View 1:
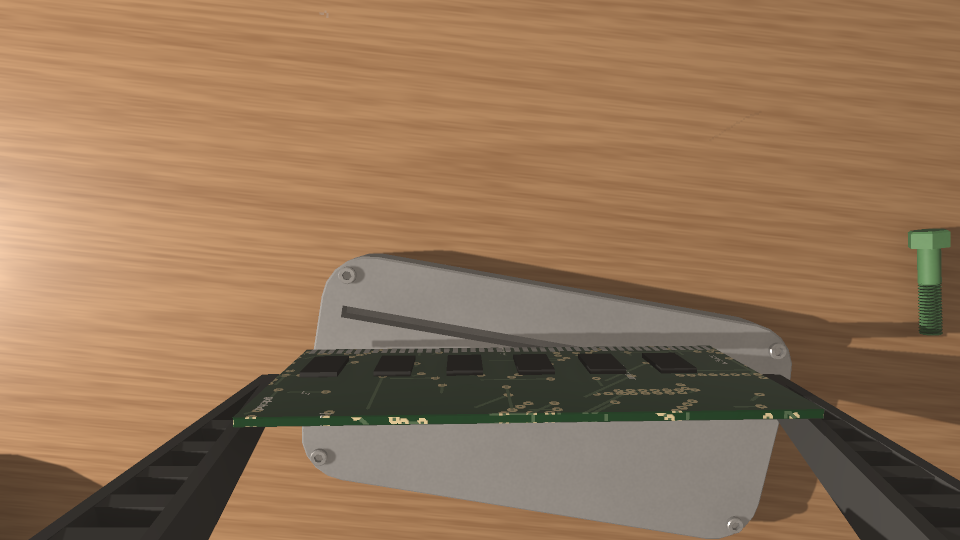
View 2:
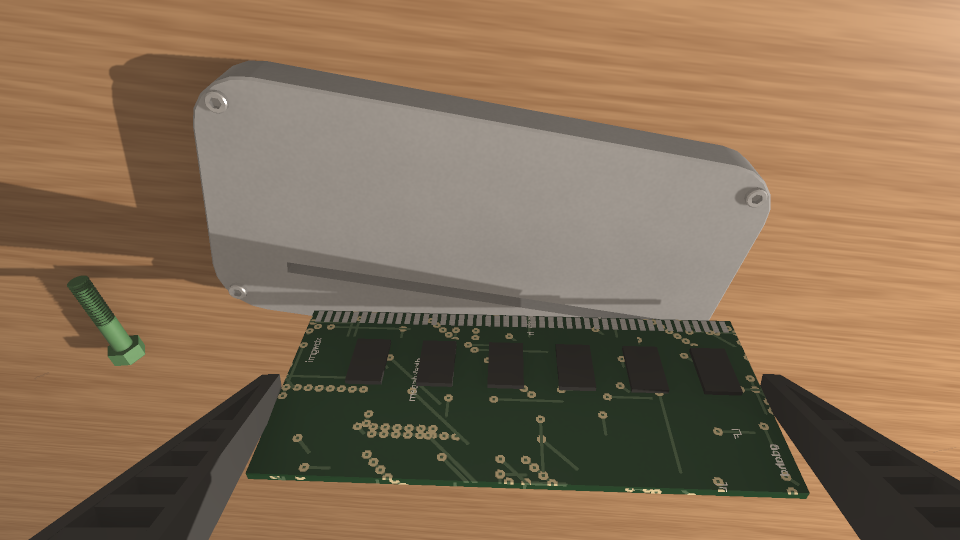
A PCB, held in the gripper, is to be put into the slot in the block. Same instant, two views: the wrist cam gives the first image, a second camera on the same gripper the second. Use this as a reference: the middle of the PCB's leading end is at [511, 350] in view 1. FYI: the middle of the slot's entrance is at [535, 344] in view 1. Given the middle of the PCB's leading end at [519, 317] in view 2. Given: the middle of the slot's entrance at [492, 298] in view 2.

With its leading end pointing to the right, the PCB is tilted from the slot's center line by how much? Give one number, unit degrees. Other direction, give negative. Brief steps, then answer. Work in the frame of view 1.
Leading end at [511, 350]
30 mm back along its center line: [525, 393]
If it were straight, that would be at [522, 393]
The difference has a component of 3.3 px to the right
At about 5.56 px/mm, that's 3.3 / 5.56 = 0.6 mm
Its back end leans asin(0.6 / 30) = 1° that way, so its leading end points to the left
Answer: -1
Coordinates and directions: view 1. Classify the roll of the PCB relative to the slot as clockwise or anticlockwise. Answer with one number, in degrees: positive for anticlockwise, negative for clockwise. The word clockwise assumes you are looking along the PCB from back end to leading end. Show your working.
Across its leading end, its midline runs from [317, 352] to [699, 348]
Matched to the slot, that would run from [319, 318] to [694, 381]
So it's rolled about 10° anticlockwise
Answer: 10
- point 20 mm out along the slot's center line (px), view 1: [545, 368]
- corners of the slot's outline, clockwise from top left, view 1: [347, 306], [719, 371], [717, 382], [345, 318]
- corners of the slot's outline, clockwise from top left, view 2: [292, 263], [681, 322], [676, 331], [292, 273]
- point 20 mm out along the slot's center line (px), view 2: [491, 360]
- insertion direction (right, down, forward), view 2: [0.02, -0.61, 0.79]
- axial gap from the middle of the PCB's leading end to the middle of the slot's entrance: 6.4 mm
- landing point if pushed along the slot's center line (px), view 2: [518, 299]
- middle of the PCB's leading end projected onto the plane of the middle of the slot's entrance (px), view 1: [509, 344]
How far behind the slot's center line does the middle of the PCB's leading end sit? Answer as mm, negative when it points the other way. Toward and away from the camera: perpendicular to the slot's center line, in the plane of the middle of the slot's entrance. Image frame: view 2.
0.5
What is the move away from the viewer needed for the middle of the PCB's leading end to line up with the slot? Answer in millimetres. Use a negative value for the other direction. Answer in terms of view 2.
-0.5
